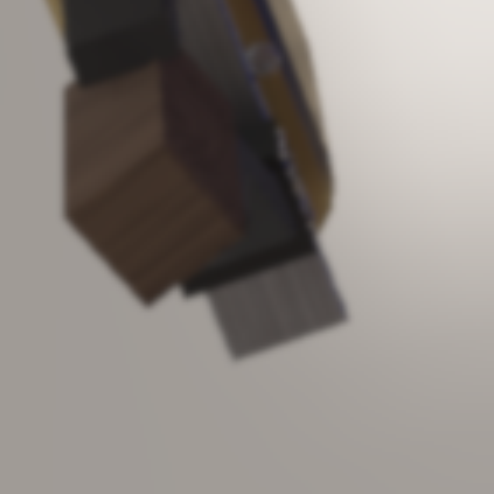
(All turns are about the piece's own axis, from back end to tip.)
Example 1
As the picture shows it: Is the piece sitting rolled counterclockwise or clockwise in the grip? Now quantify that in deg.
Counterclockwise, 19 degrees
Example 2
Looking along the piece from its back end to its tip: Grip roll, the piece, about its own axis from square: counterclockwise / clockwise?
Clockwise
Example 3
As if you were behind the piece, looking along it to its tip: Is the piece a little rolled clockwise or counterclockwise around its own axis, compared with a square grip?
Clockwise
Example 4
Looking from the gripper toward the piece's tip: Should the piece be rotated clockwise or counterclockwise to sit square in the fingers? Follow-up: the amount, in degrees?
Counterclockwise, 19 degrees
